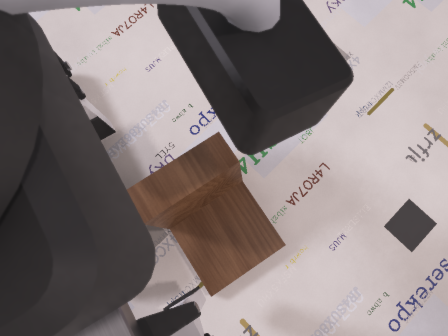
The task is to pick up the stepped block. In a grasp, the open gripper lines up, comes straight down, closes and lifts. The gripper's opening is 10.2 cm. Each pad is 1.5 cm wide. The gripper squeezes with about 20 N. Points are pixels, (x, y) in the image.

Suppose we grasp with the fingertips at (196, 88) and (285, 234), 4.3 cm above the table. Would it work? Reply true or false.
true
